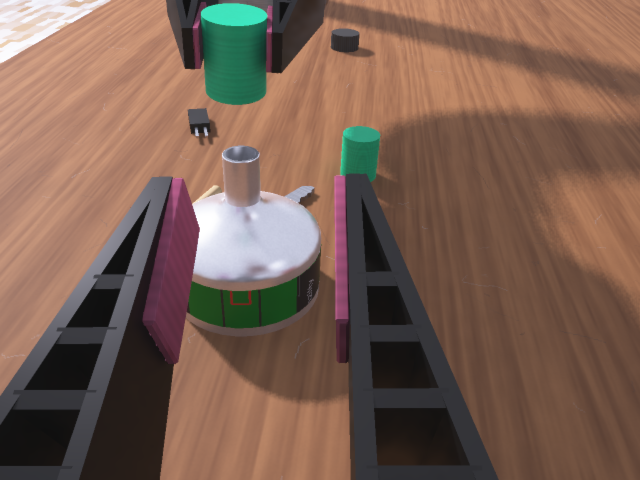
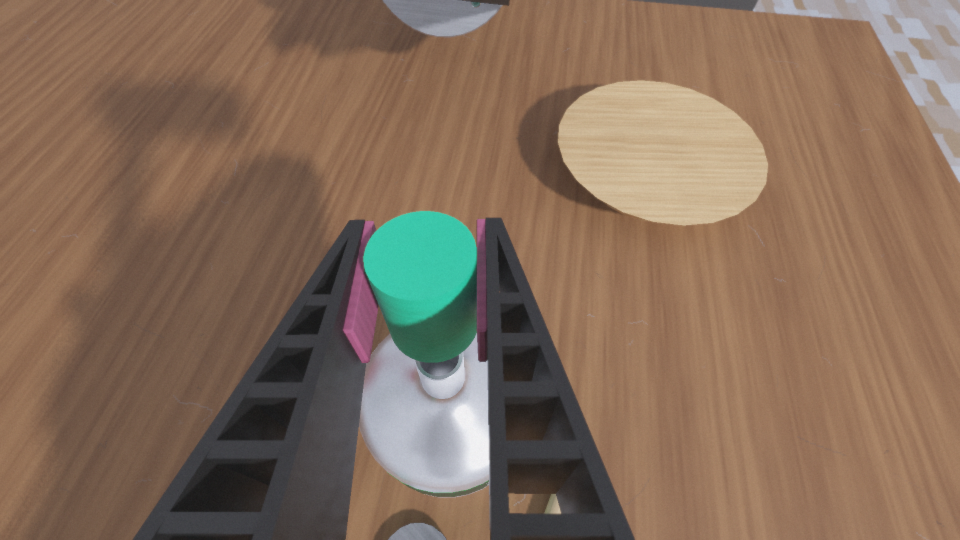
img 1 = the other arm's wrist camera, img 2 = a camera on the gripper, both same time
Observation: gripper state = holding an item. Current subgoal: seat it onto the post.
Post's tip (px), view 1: x=240, y=153
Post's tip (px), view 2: x=438, y=356
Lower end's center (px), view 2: x=434, y=321
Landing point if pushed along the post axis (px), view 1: x=239, y=153
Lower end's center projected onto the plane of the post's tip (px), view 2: x=440, y=357
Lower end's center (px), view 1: x=236, y=91
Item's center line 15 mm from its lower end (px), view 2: x=426, y=281
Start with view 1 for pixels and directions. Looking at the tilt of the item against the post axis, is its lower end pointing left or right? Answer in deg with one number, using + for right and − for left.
-1
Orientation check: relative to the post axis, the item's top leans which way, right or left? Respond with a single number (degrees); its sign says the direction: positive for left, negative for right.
-1
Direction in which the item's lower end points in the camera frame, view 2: [0.03, 0.59, 0.81]
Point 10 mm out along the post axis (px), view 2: x=436, y=341
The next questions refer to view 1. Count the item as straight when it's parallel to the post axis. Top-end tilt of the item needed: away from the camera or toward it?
The top end needs tilting 5° away from the camera.
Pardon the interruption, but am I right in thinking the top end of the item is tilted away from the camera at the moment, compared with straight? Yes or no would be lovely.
No
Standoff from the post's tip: 21 mm
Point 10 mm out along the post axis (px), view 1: x=239, y=125
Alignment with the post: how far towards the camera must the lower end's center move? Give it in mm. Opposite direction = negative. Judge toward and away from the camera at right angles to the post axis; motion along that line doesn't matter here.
0
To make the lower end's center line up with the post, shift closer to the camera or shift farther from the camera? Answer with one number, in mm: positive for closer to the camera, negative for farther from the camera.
0
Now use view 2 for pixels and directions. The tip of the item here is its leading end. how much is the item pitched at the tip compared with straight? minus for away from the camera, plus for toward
+5°
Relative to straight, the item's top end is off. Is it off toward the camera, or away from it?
away
